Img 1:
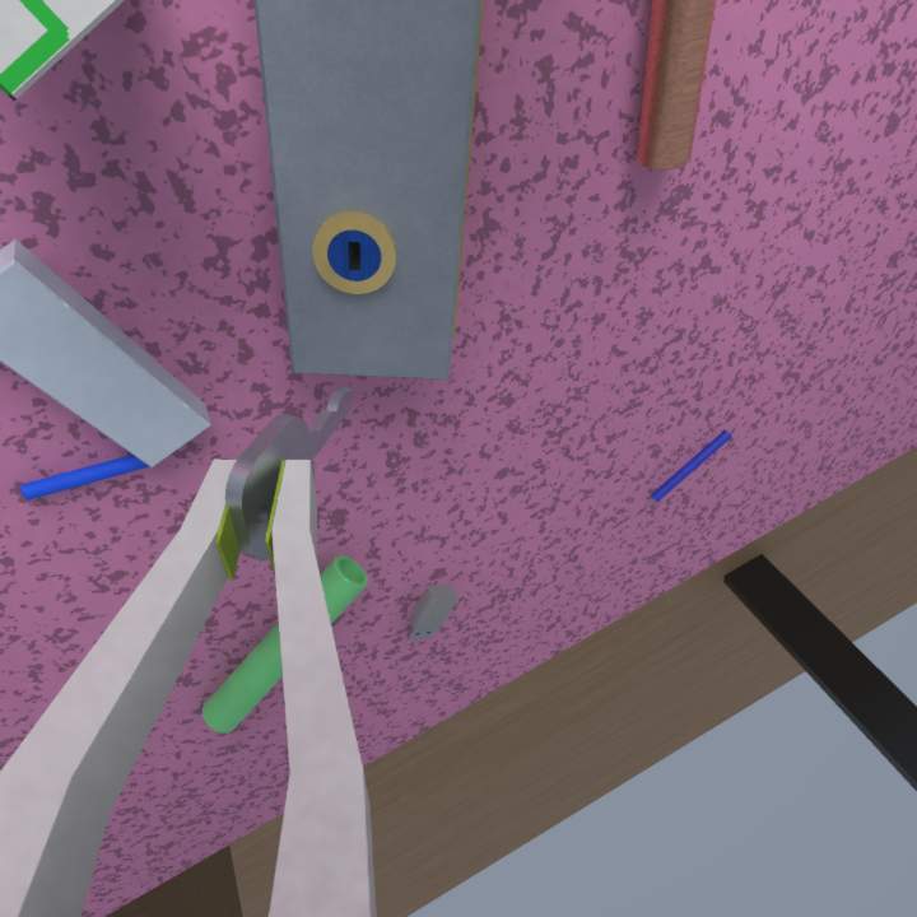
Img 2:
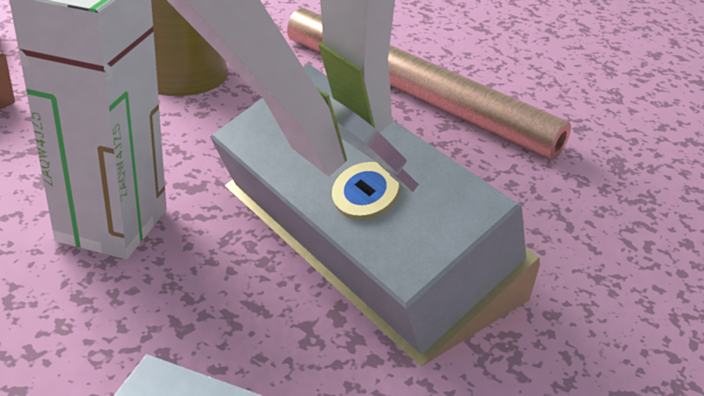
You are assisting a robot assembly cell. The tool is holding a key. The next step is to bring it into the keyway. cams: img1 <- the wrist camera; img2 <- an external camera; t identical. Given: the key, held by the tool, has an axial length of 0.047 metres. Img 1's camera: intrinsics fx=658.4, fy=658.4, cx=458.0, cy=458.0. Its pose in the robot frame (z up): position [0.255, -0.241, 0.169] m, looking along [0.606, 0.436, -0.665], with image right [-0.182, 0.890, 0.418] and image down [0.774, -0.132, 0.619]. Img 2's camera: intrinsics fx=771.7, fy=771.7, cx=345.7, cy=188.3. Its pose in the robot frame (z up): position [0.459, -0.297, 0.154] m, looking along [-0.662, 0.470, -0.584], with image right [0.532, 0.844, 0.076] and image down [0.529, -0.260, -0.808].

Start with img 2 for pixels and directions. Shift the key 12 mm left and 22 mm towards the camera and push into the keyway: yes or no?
No. That move goes the wrong way. Tilt the key's rear end 17 degrees right and 12 degrees away from the camera, pivoting on its tip. Twist it 2 degrees clockwise, as seen from its rear end. Move the key 12 mm left and 22 mm away from the camera. Then push it straight in.
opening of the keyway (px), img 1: [354, 256]
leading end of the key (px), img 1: [349, 391]
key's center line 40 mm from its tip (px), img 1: [259, 506]
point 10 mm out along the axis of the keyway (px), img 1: [350, 275]
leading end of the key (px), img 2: [411, 186]
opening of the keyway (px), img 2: [365, 187]
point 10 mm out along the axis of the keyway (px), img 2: [357, 165]
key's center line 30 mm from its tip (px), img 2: [356, 135]
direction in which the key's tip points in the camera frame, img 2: [0.46, 0.36, 0.81]
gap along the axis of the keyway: 20 mm
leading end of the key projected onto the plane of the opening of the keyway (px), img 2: [423, 234]
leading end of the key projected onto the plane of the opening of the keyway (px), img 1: [355, 346]
